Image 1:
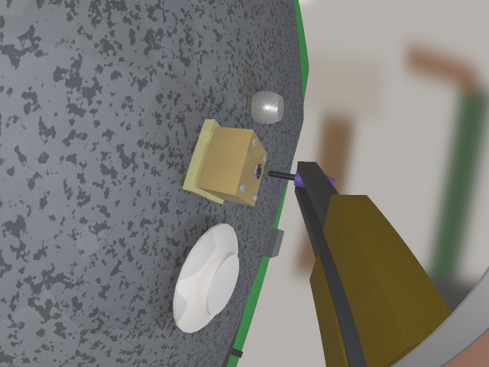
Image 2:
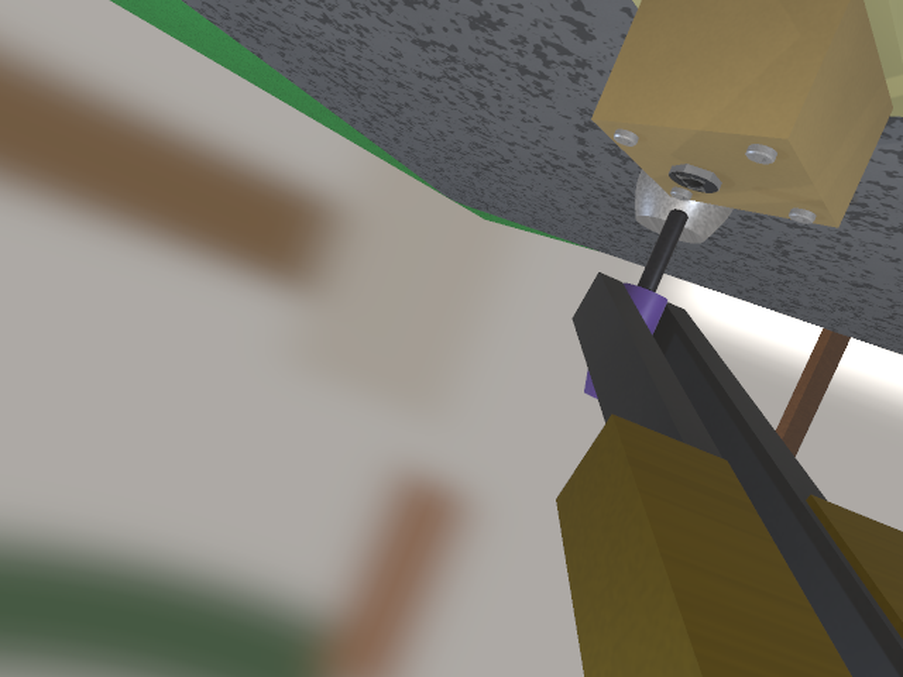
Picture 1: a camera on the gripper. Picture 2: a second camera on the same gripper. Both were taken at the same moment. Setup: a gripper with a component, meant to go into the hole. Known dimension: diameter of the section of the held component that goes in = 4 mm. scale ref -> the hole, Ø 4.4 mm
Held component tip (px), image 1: (268, 173)
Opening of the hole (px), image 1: (259, 171)
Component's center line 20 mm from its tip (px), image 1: (299, 178)
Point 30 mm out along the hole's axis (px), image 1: (304, 179)
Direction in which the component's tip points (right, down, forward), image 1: [-0.92, -0.18, 0.36]
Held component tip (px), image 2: (680, 211)
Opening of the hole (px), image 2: (693, 182)
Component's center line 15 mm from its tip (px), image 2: (650, 278)
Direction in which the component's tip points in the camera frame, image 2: [0.39, -0.92, -0.07]
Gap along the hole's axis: 7 mm
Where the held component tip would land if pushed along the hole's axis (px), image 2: (693, 182)
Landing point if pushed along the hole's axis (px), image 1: (259, 171)
